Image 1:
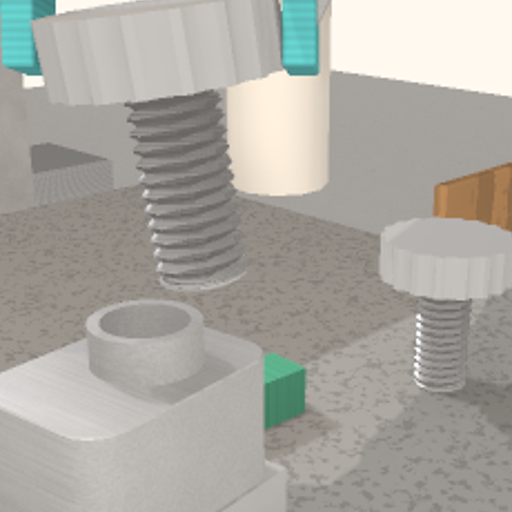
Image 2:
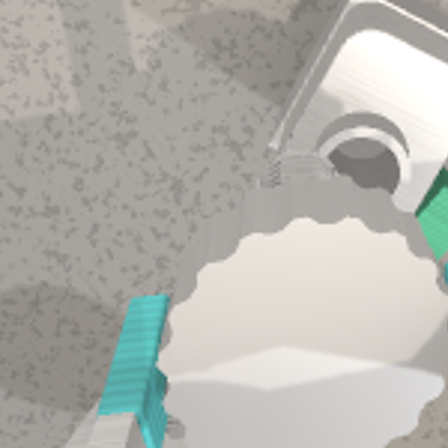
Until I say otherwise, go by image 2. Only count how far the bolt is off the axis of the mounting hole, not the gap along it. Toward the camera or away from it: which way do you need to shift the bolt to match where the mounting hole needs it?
Away

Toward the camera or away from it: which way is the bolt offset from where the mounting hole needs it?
Toward

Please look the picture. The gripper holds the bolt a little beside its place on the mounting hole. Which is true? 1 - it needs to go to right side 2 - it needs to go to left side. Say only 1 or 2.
1

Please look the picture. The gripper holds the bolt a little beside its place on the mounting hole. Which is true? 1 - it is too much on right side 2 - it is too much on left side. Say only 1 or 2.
2

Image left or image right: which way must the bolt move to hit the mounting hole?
Image right

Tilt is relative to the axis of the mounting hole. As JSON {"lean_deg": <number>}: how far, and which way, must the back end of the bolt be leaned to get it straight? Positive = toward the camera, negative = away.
{"lean_deg": -1.6}

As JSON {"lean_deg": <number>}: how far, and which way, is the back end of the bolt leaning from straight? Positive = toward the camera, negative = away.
{"lean_deg": 1.6}

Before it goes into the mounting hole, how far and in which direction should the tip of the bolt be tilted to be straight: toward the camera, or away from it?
1.6° toward the camera

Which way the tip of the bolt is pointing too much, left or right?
It points too much to the left.

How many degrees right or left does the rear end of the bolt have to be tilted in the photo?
8.0° left.
